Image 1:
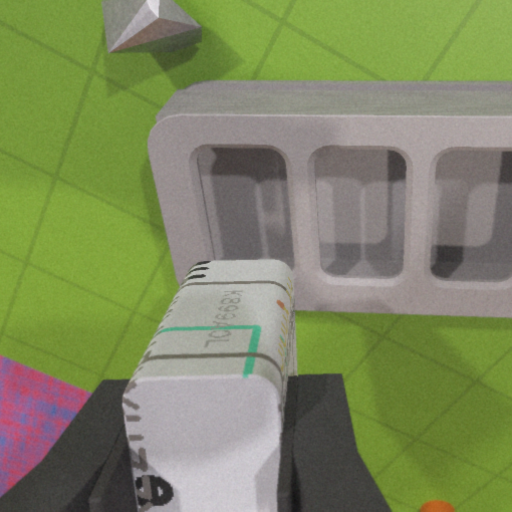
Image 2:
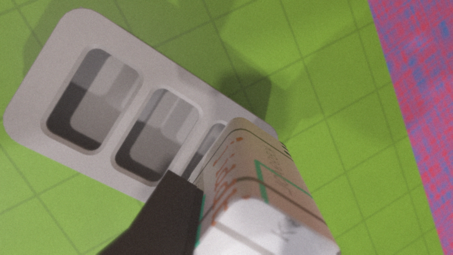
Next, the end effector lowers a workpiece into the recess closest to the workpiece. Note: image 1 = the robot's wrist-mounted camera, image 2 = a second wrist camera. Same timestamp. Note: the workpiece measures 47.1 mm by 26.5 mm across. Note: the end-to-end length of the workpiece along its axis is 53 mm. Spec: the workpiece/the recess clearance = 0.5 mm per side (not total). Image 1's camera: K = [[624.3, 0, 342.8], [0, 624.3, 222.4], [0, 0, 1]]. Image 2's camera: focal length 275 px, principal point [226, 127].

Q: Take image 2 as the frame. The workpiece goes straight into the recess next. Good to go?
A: No. Swing the workpiece's tail end 13.9 deg right and 8.8 deg toward the top of the picture, pivoting on its leading end. Move the workpiece 3.4 mm right and 11.2 mm toward the bottom of the picture. Then push it straight in.
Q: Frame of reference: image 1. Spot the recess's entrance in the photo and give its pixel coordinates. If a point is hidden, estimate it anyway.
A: [247, 218]
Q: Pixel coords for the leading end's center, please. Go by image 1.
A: [244, 344]
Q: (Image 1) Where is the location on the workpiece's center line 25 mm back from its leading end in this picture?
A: [231, 400]
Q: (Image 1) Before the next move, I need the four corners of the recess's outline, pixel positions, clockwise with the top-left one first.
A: [192, 149], [283, 150], [295, 279], [215, 276]
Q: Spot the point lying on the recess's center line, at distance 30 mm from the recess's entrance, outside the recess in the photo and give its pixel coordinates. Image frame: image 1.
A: [224, 277]
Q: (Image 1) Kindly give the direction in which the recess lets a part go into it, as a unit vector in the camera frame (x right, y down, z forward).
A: [0.08, -0.55, 0.83]
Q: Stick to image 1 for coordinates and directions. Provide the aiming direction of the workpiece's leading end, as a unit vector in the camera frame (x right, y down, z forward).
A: [-0.03, -0.31, 0.95]
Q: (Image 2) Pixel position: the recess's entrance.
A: [214, 168]
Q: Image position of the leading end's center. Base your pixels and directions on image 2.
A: [229, 177]
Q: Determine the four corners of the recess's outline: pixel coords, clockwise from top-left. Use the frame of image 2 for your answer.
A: [216, 119], [255, 144], [212, 213], [170, 193]
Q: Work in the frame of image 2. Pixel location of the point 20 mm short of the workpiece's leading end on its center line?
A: [229, 207]
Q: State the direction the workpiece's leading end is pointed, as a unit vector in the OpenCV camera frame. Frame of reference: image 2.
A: [0.01, -0.31, 0.95]
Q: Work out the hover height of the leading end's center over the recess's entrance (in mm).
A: 47.8 mm
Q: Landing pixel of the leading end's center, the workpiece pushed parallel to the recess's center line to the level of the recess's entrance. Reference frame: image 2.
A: [208, 149]
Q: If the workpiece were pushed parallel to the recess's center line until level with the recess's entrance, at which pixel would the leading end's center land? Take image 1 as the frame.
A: [276, 238]
